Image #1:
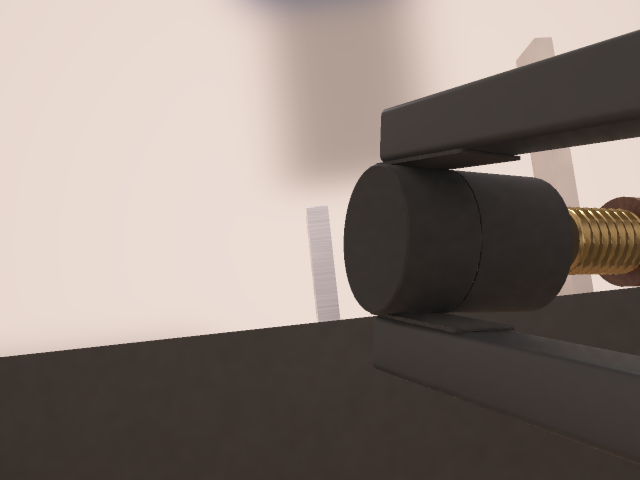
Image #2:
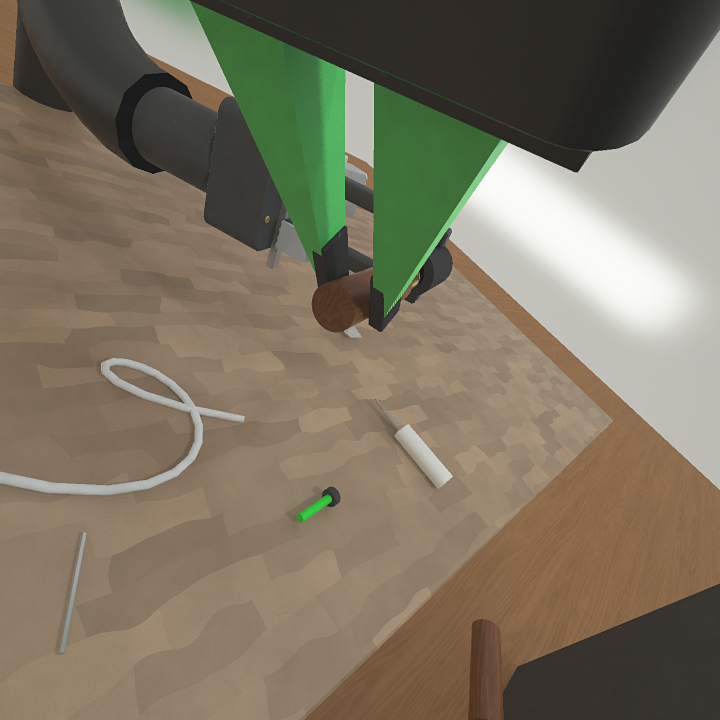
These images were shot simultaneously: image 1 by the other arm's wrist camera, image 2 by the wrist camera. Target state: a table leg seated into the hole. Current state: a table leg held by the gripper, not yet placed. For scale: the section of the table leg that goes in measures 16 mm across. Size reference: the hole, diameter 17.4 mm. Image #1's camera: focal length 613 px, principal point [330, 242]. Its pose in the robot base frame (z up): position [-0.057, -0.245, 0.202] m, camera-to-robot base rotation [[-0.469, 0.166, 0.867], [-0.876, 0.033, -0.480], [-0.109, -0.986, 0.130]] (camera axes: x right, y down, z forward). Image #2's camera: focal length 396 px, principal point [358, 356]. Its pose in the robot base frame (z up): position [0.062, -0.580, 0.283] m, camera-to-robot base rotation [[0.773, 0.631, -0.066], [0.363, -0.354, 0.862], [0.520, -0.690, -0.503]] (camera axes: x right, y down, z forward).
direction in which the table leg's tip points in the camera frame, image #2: [0.47, -0.33, 0.82]

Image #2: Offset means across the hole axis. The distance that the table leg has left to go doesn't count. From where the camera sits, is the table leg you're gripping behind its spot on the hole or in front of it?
In front
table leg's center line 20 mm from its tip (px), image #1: [621, 241]
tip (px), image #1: [555, 240]

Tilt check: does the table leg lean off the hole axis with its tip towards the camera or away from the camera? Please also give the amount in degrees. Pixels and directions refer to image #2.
away, 1°
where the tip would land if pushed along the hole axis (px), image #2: [414, 272]
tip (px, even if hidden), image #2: [407, 275]
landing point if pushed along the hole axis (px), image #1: [518, 239]
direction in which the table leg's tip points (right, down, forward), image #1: [-0.93, -0.01, -0.38]
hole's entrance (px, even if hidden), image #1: [524, 244]
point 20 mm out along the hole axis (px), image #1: [595, 247]
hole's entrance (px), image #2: [410, 272]
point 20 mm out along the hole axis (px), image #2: [396, 278]

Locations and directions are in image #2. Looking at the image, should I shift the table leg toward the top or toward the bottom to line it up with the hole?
Shift it toward the top of the image.
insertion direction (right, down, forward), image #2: [0.49, -0.34, 0.80]
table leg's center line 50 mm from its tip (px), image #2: [368, 292]

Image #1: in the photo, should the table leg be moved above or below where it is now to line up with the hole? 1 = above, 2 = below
2
